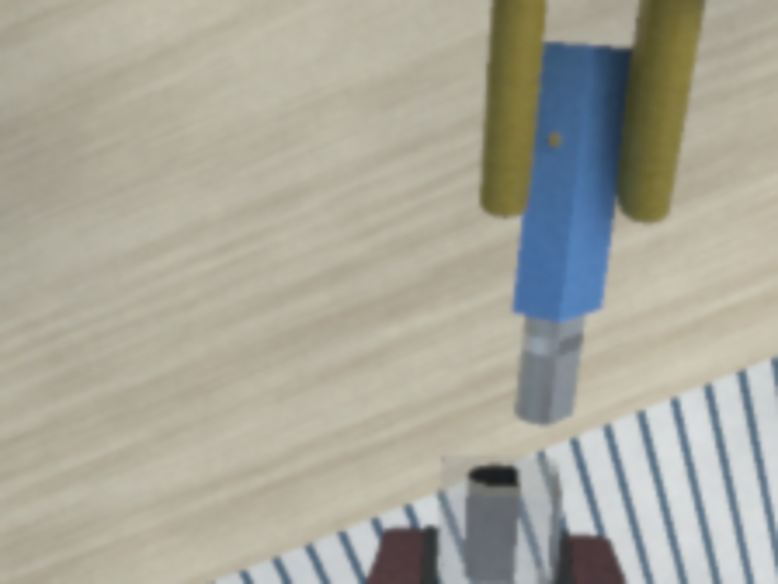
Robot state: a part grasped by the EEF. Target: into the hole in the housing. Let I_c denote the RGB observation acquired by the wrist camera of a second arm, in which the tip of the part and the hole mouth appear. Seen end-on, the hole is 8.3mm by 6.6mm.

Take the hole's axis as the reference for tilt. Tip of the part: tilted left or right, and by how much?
Left by 3°
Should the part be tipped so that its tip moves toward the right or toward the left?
Its tip should move toward the right.
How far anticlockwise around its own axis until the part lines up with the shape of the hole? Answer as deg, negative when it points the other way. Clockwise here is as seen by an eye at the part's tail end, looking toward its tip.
32
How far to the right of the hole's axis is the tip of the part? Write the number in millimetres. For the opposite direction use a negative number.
5.2
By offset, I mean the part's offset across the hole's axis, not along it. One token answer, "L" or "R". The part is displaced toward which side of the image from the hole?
R
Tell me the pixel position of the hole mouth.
[500, 475]
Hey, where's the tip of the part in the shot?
[545, 417]
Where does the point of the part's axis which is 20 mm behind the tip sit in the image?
[564, 257]
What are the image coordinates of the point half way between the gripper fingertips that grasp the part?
[572, 196]
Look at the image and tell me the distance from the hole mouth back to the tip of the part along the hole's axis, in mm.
7.6
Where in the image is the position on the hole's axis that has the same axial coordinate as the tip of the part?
[503, 419]
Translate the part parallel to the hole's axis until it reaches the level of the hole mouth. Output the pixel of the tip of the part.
[541, 473]
